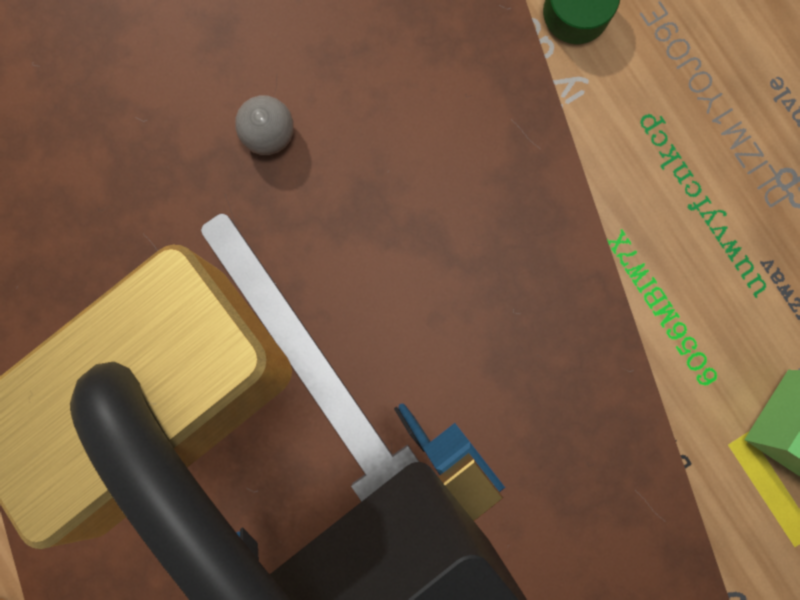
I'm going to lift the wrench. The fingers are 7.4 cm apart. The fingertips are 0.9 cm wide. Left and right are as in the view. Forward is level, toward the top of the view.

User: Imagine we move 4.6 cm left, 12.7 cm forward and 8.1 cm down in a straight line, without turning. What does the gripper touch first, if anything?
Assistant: Nothing
